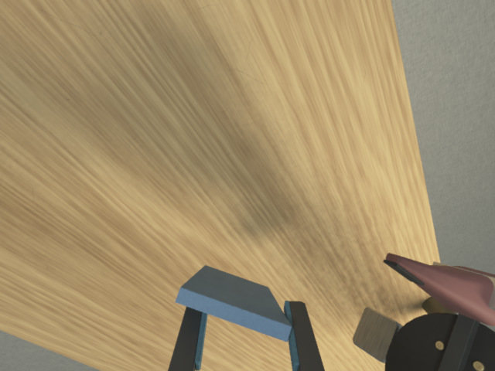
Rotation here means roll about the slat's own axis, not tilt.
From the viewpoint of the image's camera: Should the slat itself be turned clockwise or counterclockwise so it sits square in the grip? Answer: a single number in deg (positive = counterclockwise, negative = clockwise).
17

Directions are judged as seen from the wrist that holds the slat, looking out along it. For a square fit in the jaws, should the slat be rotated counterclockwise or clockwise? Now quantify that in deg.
17° counterclockwise

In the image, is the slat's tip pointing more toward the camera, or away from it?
Away

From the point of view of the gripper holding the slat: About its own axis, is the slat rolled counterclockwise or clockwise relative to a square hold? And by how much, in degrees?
17° clockwise
